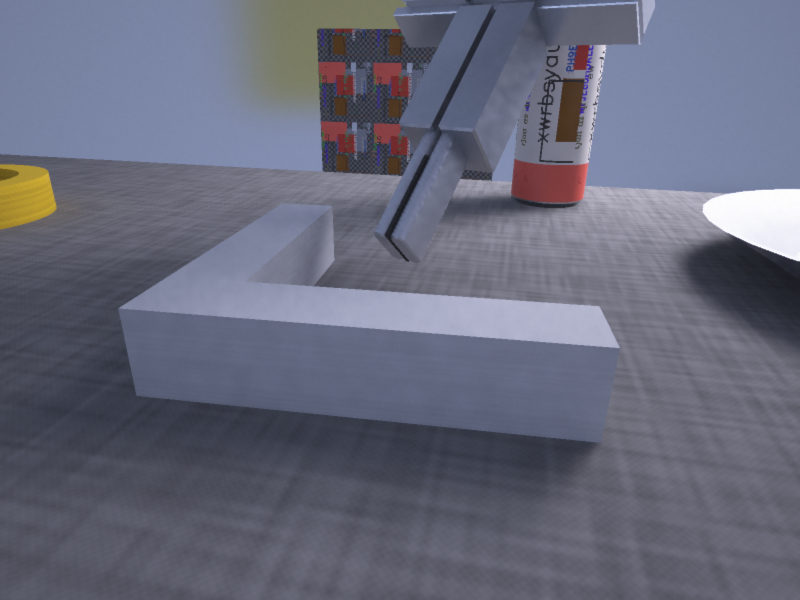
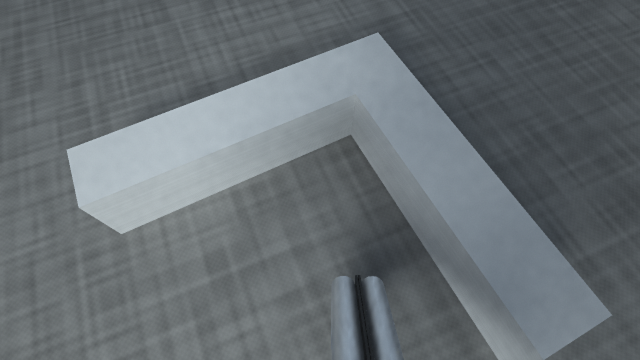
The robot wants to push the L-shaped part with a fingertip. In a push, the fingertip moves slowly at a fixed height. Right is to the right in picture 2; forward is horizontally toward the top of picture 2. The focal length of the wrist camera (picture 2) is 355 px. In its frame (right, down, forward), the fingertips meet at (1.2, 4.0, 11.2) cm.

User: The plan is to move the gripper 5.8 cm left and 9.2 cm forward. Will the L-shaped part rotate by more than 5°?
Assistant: Yes
